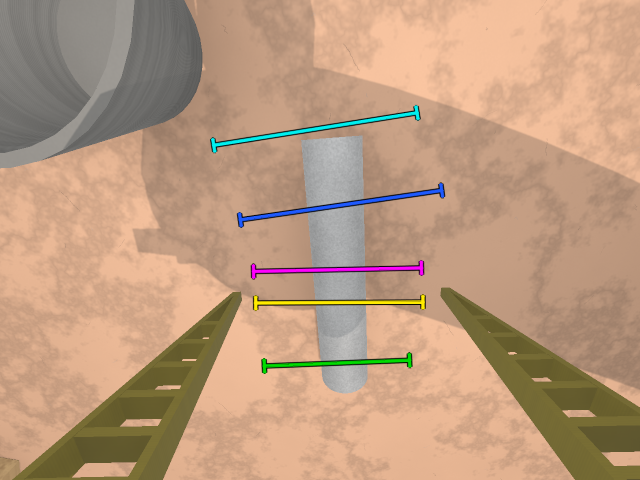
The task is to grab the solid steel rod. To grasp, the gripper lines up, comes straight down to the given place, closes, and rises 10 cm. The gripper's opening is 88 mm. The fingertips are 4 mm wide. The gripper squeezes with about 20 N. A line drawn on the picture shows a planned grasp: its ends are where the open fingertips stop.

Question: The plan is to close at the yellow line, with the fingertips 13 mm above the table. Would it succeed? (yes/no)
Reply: yes
